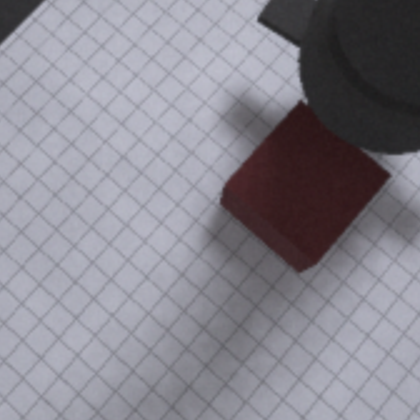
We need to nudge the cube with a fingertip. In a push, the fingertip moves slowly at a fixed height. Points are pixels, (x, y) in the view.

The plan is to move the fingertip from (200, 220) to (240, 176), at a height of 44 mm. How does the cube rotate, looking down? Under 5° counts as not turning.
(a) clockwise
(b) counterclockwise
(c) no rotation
a
